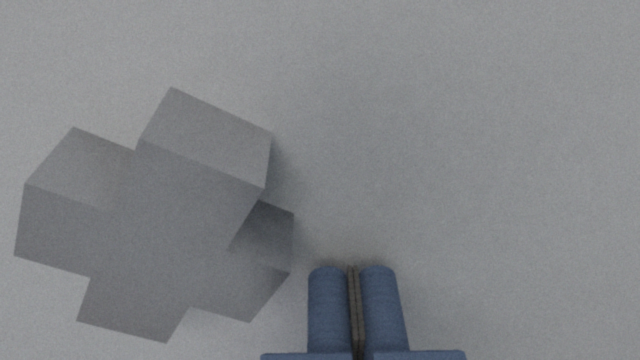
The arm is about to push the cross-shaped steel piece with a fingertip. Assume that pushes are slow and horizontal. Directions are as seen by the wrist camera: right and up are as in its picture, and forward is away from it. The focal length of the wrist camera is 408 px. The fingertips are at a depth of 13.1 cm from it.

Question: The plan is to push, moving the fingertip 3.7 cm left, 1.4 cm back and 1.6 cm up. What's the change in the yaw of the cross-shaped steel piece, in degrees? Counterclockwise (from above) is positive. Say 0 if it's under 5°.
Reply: 0

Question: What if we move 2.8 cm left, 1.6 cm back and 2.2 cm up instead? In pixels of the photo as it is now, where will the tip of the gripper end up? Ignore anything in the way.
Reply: (255, 220)

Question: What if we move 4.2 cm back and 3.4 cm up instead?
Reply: (366, 179)

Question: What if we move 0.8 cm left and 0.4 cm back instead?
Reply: (327, 287)
